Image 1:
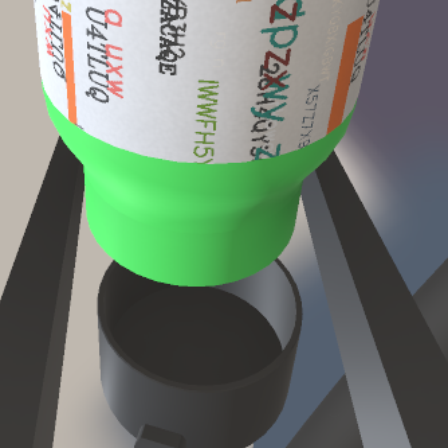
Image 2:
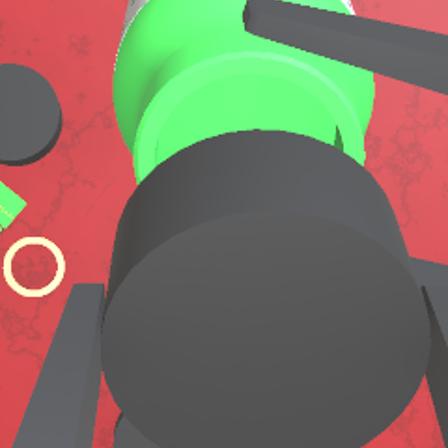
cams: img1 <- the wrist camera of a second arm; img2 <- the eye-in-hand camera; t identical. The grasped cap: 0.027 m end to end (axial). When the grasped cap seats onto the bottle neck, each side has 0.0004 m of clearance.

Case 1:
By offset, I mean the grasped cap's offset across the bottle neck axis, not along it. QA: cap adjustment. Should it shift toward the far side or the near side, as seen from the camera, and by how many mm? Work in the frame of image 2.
Near side, 3.7 mm
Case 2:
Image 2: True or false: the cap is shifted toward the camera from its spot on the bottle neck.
False
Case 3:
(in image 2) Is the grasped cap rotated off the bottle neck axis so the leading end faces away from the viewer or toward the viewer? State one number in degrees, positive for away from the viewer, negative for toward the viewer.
0
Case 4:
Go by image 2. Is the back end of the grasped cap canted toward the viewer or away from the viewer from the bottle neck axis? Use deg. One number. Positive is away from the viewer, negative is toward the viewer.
0
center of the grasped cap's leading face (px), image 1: x=199, y=298
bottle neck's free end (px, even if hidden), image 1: x=190, y=206
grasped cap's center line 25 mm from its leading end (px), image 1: x=195, y=361
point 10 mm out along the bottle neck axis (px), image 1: x=188, y=238
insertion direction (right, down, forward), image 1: [0.03, -0.82, -0.57]
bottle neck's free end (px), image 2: x=249, y=163
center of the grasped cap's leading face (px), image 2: x=256, y=258
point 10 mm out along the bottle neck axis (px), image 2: x=251, y=187
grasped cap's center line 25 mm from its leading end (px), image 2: x=265, y=347
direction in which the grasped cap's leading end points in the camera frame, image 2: [-0.02, -0.51, 0.86]
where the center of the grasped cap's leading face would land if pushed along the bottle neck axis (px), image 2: x=250, y=179
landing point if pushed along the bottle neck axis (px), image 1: x=206, y=211
